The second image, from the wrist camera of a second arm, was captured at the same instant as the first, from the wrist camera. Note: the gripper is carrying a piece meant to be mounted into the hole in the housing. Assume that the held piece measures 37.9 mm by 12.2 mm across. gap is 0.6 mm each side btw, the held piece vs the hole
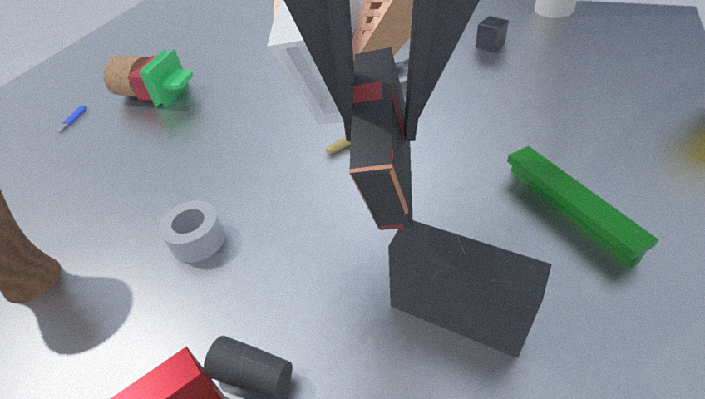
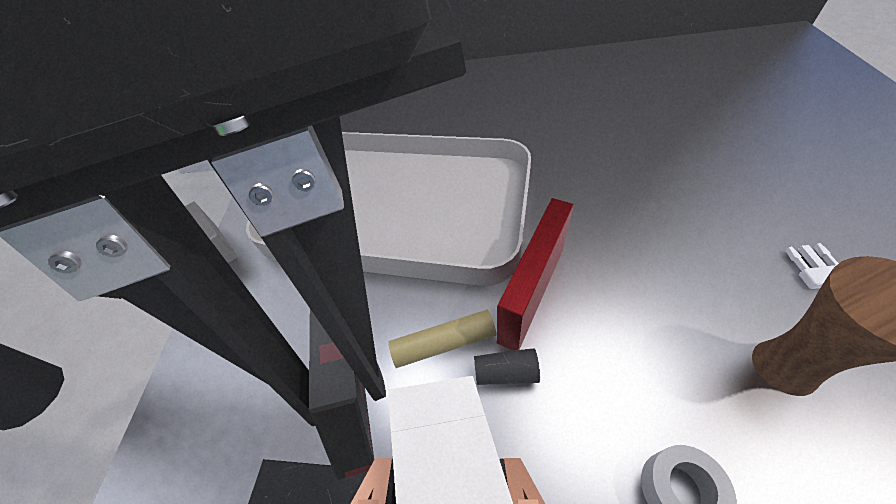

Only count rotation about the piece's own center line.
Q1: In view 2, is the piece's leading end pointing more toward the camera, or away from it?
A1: Toward
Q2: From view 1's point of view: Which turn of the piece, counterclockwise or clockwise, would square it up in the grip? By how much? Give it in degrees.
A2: 12° clockwise
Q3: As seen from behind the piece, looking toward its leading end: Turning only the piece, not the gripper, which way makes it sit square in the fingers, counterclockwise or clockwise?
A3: Clockwise
